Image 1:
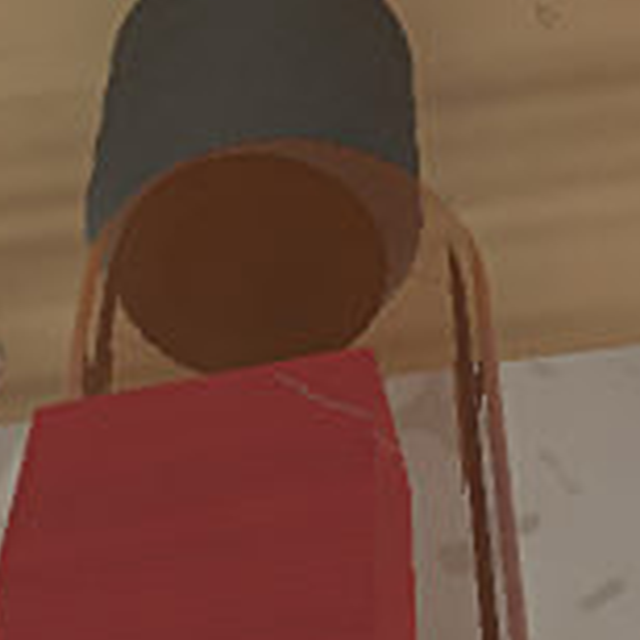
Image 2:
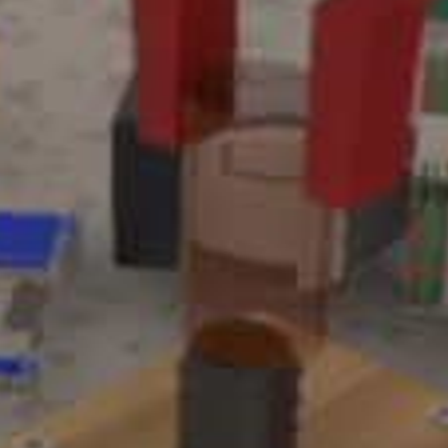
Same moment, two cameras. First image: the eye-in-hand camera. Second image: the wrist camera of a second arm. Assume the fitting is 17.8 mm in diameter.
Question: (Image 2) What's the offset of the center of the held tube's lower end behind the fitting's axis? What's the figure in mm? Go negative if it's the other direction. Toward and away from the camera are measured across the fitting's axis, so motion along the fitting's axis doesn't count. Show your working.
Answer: Image 2: leading end at (255, 330), fitting at (240, 343)
Image 1: leading end at (285, 310), fitting at (251, 269)
Let g be the gap along the axis, d the offset away from image 2's camera, and s the offset to the right in image 2
s ≈ 2.0 mm
In image 2 it looks 1.8 mm out along the axis: 0.86 g + 0.51 d = 1.8
In image 1 it looks 1.9 mm out along the axis: 0.6 g - 0.64 d + 0.48 s = 1.9
Solving: g = 1.9 mm, d = 0.3 mm
Final answer: +0.3
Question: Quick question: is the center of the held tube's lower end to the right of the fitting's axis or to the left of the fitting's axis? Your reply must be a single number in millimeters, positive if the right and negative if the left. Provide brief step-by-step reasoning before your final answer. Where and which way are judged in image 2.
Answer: Leading end at (255, 330), fitting at (240, 343)
Gap along the axis ≈ 1.9 mm
Pushed straight on, it lands at (254, 342)
Its miss has a component of 14.5 px to the right
Scale that way ≈ 7.21 px/mm
Offset = 14.5 / 7.21 = 2.0 mm
Final answer: +2.0
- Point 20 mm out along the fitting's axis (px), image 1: (234, 568)
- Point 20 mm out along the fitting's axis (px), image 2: (244, 212)
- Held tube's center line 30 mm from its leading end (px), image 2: (262, 128)
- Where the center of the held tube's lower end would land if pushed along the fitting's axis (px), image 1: (286, 286)
